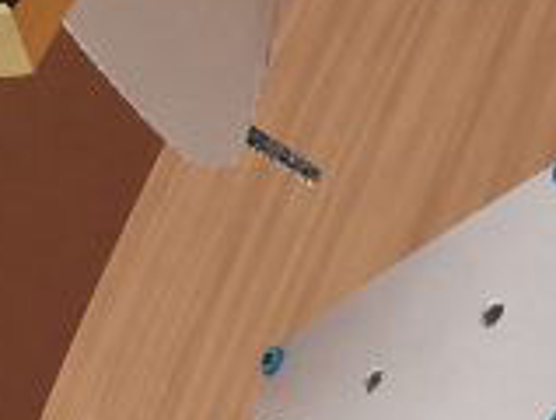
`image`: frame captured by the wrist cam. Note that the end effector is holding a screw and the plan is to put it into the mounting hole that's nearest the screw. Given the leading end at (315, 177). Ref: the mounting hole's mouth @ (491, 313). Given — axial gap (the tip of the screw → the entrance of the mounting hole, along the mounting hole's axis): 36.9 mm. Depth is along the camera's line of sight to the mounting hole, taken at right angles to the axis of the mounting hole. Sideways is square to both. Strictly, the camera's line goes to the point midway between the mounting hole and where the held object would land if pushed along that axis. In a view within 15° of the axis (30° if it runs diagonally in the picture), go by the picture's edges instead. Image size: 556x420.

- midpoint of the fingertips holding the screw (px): (226, 136)
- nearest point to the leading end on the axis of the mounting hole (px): (309, 194)
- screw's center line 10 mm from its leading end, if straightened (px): (259, 142)
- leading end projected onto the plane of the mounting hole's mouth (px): (496, 297)

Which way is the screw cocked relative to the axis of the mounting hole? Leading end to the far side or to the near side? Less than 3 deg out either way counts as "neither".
far side

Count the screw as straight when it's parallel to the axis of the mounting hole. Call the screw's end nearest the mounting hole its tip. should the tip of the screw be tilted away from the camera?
no

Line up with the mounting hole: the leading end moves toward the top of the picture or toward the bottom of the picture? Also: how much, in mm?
down, 3 mm
